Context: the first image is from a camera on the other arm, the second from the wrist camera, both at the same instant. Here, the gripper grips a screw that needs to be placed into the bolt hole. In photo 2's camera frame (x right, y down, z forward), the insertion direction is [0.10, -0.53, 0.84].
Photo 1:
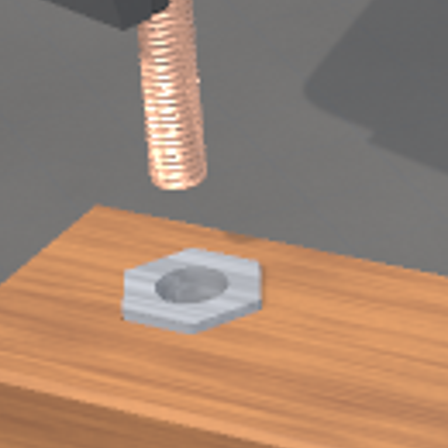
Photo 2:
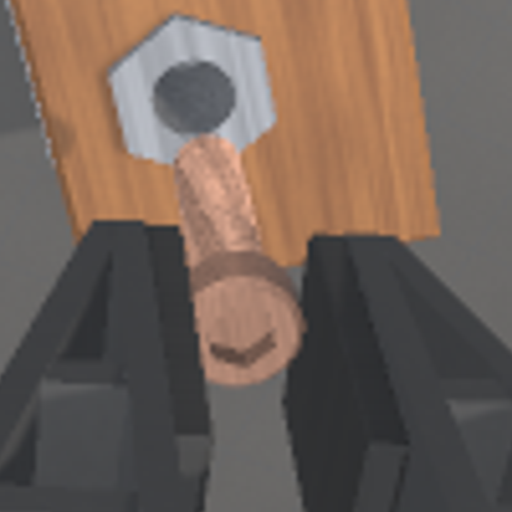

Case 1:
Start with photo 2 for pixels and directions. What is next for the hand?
It's lined up and straight, so push it straight in.
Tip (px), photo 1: [178, 177]
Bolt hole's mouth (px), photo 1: [191, 285]
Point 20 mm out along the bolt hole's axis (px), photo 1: [173, 82]
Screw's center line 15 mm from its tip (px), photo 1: [165, 21]
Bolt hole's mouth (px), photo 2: [194, 98]
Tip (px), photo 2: [206, 164]
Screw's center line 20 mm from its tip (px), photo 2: [236, 312]
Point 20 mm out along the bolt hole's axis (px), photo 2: [220, 222]
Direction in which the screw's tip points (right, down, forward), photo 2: [0.10, -0.52, 0.85]
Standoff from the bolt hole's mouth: 10.6 mm
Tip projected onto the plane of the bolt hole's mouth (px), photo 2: [193, 103]
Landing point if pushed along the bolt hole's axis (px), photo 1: [188, 284]
